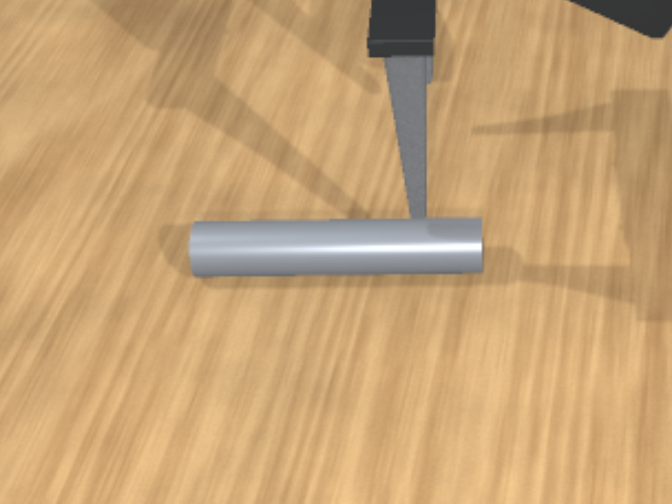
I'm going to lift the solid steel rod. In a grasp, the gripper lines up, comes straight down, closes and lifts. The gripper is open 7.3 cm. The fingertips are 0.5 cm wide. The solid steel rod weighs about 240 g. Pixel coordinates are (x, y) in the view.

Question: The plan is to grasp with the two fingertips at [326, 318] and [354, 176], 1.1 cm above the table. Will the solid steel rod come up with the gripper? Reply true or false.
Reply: true
